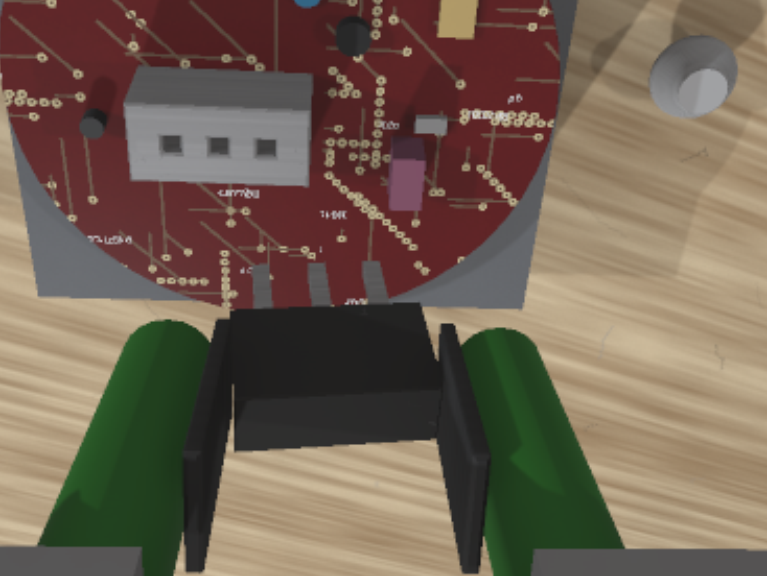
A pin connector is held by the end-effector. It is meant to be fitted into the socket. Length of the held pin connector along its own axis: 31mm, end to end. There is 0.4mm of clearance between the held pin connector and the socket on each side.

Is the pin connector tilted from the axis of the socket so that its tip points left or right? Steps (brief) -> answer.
Tip at (316,269)
30 mm back along its center line: (338,413)
If it were straight, that would be at (311,414)
The difference has a component of 26.3 px right
At about 8.25 px/mm, that's 26.3 / 8.25 = 3.2 mm
Its tail end leans asin(3.2 / 30) = 6° that way, so its tip points left
So: Left
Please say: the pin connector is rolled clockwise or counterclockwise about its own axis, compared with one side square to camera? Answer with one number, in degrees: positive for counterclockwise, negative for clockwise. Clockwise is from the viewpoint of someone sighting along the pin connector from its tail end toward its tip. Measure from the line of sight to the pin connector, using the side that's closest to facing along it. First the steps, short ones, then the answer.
Across its tip, its midline runs from (252,271) to (378,267)
Square to the camera, that would run from (253,278) to (378,259)
So it's rolled about 8° clockwise
So: -8
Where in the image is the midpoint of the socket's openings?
(218,147)
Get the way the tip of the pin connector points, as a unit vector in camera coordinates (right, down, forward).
[-0.16, -0.57, 0.81]
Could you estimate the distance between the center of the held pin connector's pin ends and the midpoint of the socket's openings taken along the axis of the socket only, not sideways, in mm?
33.3
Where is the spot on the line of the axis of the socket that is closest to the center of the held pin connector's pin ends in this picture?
(195,259)
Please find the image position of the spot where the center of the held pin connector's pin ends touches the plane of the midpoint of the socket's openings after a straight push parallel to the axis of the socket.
(319,156)
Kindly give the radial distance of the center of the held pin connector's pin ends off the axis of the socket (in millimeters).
17.2
